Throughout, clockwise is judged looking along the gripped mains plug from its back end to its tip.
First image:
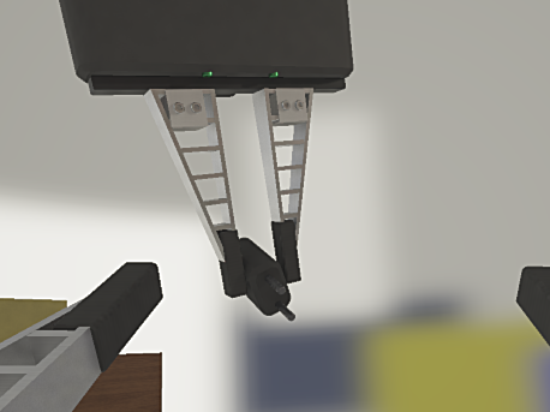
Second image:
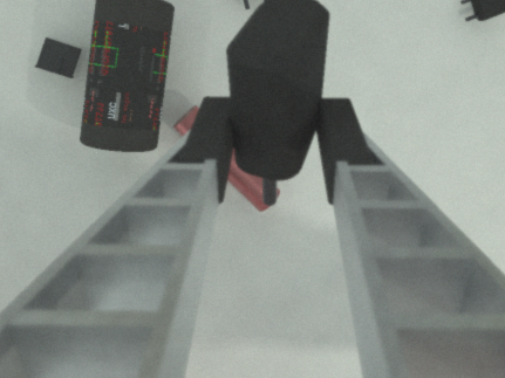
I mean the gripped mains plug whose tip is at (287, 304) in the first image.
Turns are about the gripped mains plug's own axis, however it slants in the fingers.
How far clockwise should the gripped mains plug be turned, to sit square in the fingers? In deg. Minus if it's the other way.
-18
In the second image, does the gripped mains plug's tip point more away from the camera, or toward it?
Away
